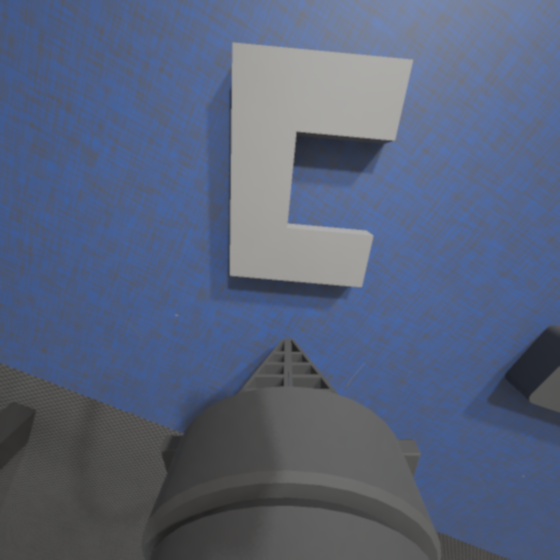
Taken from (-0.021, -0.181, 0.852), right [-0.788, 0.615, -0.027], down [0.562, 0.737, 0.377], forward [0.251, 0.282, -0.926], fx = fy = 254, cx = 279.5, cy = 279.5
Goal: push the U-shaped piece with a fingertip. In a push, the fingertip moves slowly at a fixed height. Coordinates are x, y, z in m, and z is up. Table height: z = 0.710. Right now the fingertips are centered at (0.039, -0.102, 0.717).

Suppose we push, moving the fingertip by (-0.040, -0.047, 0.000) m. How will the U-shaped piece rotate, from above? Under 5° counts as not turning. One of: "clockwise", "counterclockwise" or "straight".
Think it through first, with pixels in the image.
The push goes from (287, 344) to (293, 251).
In the image, it goes mostly up.
The center of mass is at (296, 183).
The push's line passes through the center of mass.
Pushing up, through the center of mass, slides it with almost no turn.
Answer: straight
